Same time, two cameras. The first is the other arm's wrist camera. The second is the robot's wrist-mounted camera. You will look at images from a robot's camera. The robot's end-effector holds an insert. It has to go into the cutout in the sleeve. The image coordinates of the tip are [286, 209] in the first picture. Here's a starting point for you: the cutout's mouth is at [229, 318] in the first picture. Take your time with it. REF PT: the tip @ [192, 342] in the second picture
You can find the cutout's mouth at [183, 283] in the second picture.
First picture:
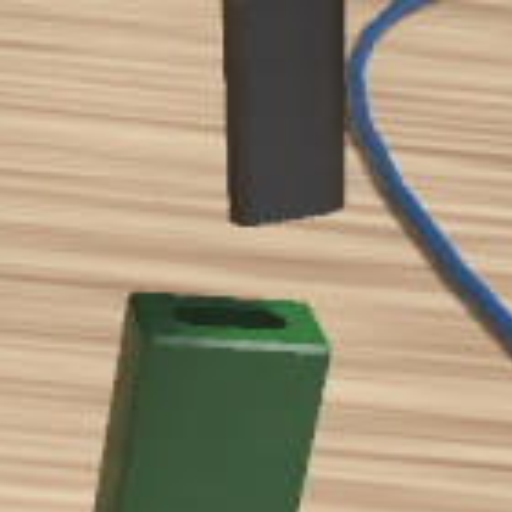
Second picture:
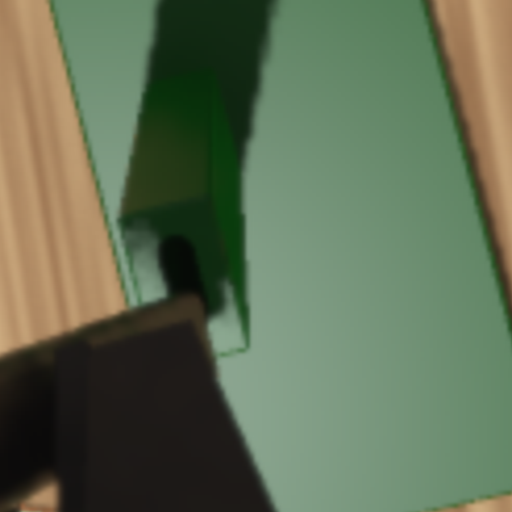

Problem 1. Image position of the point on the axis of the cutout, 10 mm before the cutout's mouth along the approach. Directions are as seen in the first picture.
[256, 173]
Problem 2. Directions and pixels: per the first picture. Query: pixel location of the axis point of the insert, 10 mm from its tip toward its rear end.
[284, 68]
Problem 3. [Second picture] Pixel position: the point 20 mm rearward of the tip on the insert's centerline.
[129, 371]
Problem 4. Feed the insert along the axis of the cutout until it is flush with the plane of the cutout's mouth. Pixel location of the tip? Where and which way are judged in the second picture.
[193, 313]
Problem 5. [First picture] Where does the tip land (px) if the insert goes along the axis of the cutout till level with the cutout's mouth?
[265, 318]
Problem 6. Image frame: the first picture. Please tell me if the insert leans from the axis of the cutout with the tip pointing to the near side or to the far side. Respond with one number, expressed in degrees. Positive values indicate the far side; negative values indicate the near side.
12
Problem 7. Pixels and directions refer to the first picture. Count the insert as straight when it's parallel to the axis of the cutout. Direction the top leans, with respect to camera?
Toward the camera.
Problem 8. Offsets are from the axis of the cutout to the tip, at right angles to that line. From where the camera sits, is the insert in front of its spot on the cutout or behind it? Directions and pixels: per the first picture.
behind
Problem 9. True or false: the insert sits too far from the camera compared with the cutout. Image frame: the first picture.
True
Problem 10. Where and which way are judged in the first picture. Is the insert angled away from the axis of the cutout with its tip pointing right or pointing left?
Right
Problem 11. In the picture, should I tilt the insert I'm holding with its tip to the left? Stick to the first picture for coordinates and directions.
Yes
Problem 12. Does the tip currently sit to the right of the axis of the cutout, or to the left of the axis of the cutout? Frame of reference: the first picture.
Right
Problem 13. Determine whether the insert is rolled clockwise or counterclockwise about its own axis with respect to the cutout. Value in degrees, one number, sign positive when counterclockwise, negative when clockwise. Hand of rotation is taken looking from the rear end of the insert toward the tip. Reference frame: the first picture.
2
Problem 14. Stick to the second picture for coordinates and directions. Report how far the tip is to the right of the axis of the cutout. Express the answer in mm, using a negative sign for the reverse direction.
1.0
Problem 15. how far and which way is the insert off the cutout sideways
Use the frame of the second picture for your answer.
1.0 mm right
